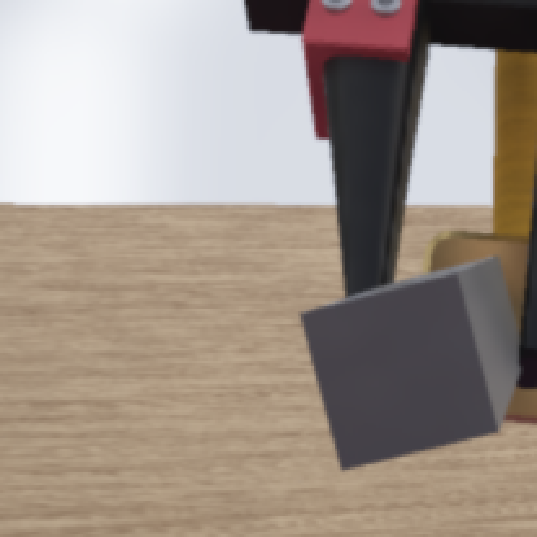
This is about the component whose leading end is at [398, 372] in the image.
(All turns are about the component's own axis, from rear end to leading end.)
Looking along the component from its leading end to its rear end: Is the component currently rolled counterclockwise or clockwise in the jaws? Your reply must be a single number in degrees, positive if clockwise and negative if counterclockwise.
-19
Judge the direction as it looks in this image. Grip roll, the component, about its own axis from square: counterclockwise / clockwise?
Counterclockwise
